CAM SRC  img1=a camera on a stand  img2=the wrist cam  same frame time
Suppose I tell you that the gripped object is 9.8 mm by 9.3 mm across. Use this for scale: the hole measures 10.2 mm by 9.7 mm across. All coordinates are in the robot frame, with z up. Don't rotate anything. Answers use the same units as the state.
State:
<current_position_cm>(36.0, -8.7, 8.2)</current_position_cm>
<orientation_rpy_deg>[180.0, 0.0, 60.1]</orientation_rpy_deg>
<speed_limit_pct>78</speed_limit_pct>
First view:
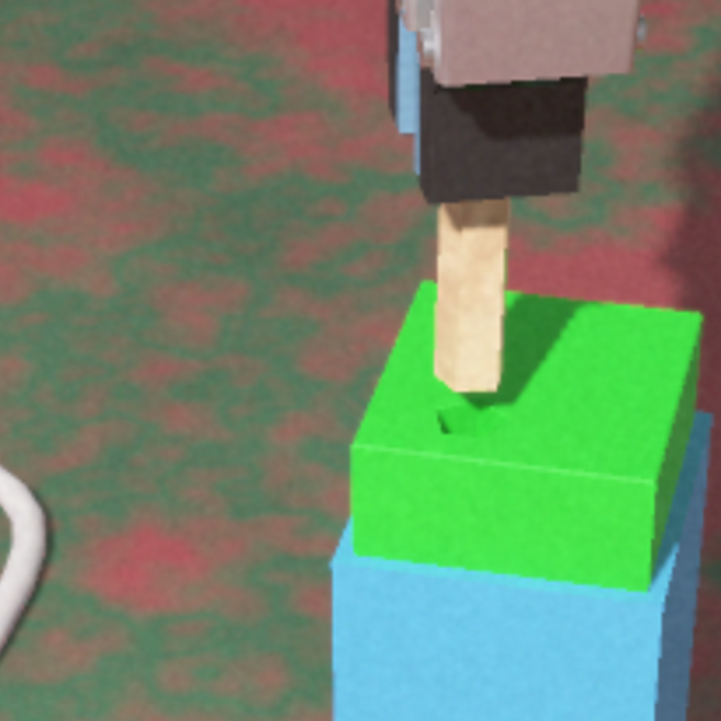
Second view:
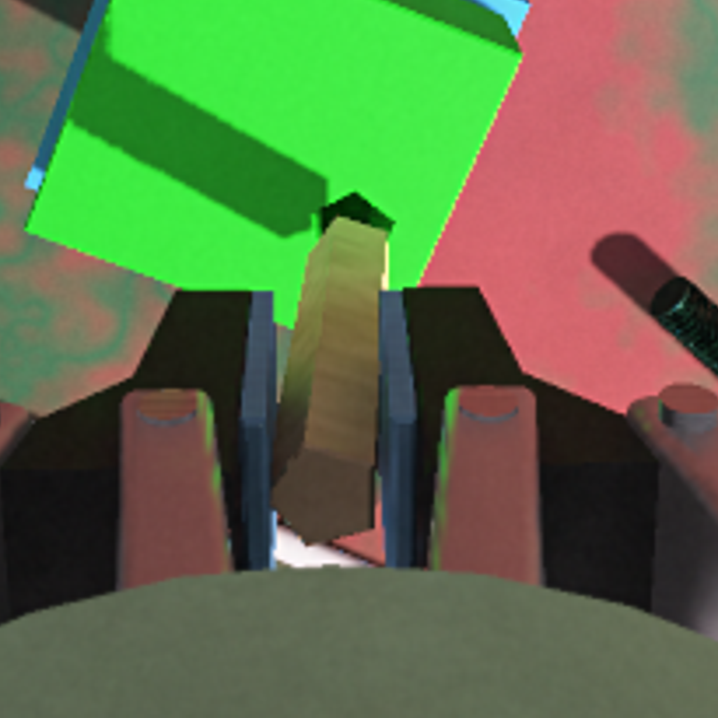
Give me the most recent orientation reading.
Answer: [180.0, 0.0, 60.1]
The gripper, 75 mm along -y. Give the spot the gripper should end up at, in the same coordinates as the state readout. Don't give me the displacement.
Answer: (36.0, -16.2, 8.2)
